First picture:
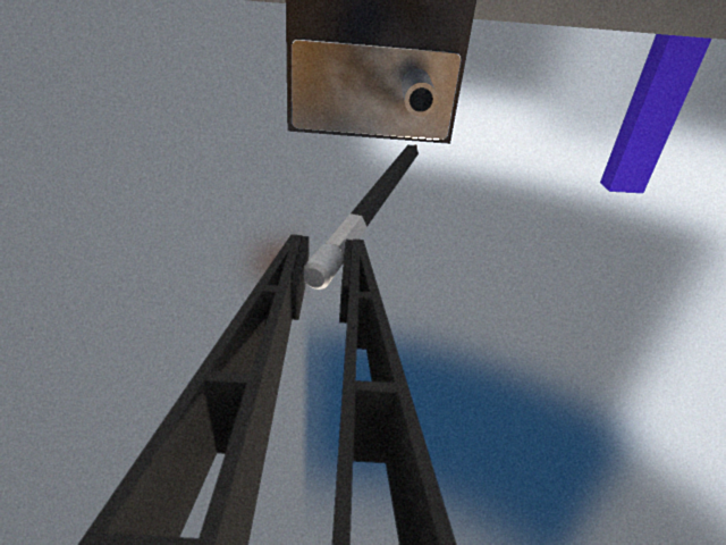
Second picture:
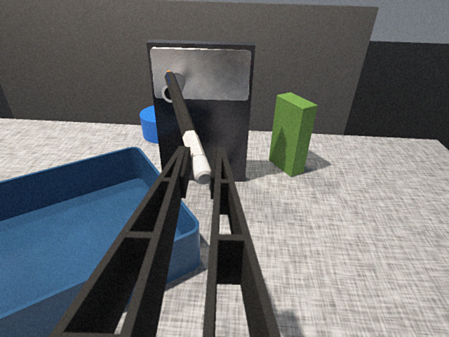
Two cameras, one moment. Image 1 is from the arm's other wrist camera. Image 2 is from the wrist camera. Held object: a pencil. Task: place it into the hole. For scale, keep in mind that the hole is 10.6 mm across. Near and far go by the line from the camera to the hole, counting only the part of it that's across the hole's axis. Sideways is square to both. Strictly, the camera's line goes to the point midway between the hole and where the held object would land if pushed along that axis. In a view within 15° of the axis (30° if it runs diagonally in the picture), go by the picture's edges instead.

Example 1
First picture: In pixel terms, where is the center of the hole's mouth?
(421, 99)
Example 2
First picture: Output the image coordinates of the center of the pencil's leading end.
(416, 145)
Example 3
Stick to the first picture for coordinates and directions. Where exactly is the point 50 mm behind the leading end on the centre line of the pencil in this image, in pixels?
(389, 179)
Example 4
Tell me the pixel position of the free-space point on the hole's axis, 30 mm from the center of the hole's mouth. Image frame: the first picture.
(427, 120)
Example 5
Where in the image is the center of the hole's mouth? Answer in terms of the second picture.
(171, 93)
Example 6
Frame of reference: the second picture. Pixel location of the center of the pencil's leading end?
(167, 70)
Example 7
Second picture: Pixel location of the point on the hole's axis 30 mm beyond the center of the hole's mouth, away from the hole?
(163, 109)
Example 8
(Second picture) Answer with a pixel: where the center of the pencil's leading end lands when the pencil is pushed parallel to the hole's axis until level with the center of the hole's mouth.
(168, 68)
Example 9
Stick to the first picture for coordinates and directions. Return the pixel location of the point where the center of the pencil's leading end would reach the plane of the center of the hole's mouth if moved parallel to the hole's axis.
(415, 141)
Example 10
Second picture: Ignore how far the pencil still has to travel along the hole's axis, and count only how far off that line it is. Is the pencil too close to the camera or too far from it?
Too close
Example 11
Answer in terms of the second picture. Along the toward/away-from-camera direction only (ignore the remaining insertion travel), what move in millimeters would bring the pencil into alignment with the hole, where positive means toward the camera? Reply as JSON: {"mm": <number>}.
{"mm": -16}
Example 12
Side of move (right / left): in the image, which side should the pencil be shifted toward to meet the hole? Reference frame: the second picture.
Right
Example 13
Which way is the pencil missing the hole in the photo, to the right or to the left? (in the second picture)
It's missing it to the left.
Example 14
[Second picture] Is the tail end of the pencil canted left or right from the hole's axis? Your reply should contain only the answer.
right
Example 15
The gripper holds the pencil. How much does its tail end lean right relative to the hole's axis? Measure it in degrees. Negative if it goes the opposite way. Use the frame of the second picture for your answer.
+15
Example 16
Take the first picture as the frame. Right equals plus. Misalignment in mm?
-7 mm
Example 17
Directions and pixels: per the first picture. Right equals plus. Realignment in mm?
7 mm
